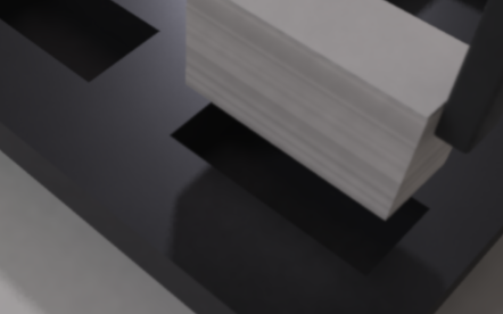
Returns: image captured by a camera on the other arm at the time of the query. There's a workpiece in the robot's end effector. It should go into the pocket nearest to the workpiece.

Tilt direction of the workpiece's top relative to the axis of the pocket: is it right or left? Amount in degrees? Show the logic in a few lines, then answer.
Lower end at (309, 123)
20 mm back along its center line: (324, 54)
If it were straight, that would be at (321, 56)
The difference has a component of 2.8 px right
At about 4.82 px/mm, that's 2.8 / 4.82 = 0.6 mm
Its top leans asin(0.6 / 20) = 2° that way, so its lower end points left
Answer: Right, 2 degrees
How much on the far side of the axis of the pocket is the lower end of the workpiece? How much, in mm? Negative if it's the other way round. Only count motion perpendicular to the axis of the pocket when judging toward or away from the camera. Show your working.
Lower end at (309, 123), pocket at (294, 170)
Gap along the axis ≈ 11.9 mm
Pushed straight in, it lands at (303, 156)
Its miss has a component of 15.4 px away from the camera
Scale that way ≈ 3.12 px/mm
Offset = 15.4 / 3.12 = 4.9 mm
Answer: 4.9
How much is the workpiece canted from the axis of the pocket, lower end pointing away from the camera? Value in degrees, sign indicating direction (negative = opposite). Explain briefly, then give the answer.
If it were straight, the workpiece would be seen about 43° from end-on
It's seen about 46° from end-on
Its top leans 46 - 43 = 3° away from the camera, so its lower end points toward the camera
Answer: -3
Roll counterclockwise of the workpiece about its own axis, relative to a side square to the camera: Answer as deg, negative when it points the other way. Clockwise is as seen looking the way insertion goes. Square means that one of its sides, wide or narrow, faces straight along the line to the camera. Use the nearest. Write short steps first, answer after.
Across its lower end, its midline runs from (217, 63) to (415, 192)
Square to the camera, that would run from (187, 100) to (437, 146)
So it's rolled about 30° clockwise
Answer: -30
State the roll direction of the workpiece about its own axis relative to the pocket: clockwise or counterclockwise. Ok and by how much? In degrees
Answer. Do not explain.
Clockwise, 1 degree
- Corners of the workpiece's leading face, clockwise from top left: (185, 85), (247, 42), (443, 164), (384, 221)
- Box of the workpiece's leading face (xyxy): [185, 42, 443, 221]
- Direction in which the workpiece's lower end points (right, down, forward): [0.00, 0.54, 0.84]
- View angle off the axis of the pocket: 40 degrees
